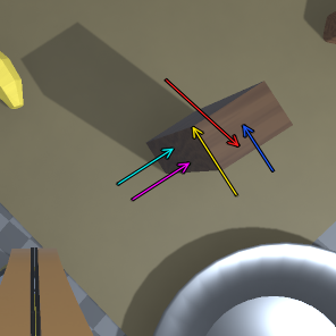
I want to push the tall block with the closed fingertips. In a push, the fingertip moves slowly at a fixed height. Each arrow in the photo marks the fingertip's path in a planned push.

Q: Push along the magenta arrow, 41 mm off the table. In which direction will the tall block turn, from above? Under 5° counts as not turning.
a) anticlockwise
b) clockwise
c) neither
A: a
